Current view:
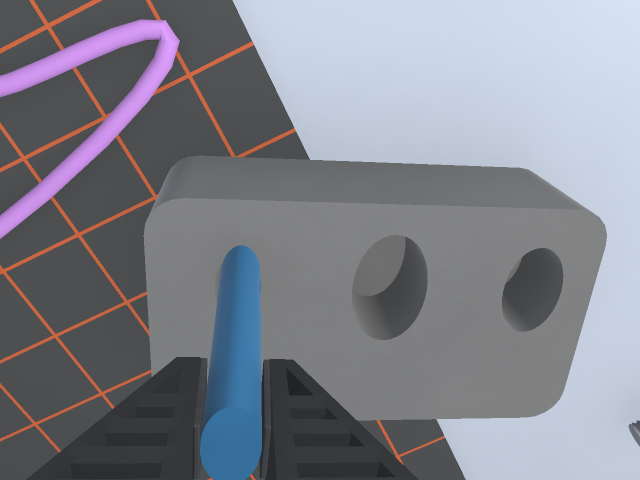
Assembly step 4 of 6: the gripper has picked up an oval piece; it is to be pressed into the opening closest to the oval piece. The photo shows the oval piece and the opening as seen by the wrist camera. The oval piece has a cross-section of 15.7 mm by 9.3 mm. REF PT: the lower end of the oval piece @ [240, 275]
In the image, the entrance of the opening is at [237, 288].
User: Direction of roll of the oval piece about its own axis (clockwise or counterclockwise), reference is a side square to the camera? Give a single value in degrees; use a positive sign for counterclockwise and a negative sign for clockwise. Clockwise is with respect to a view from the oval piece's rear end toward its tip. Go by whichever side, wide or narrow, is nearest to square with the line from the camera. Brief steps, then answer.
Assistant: Across its tip, its midline runs from [220, 274] to [260, 276]
Square to the camera, that would run from [220, 274] to [260, 276]
So it's rolled about 0°
=> 0
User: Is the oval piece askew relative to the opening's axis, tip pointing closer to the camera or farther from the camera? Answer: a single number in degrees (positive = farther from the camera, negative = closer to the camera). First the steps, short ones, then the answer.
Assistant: Tip at [240, 275]
50 mm back along its center line: [232, 427]
If it were straight, that would be at [233, 421]
The difference has a component of 6.4 px farther from the camera
At about 5.04 px/mm, that's 6.4 / 5.04 = 1.3 mm
Its rear end leans asin(1.3 / 50) = 1° that way, so its tip points closer to the camera
=> -1
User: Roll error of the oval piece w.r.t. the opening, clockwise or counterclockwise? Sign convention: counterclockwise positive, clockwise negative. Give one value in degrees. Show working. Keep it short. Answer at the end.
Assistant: Across its tip, its midline runs from [220, 274] to [260, 276]
Matched to the opening, that would run from [220, 274] to [260, 275]
So it's rolled about 2° clockwise
=> -2
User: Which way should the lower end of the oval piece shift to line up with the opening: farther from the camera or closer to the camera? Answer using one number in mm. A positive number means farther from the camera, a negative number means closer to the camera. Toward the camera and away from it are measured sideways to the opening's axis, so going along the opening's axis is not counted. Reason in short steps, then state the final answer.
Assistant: Tip at [240, 275], opening at [237, 288]
Gap along the axis ≈ 5.0 mm
Pushed straight in, it lands at [240, 265]
Its miss has a component of 22.3 px closer to the camera
Scale that way ≈ 3.64 px/mm
Offset = 22.3 / 3.64 = 6.1 mm
=> +6.1
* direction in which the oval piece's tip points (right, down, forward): [-0.10, -0.43, 0.90]
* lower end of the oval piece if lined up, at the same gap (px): [237, 298]
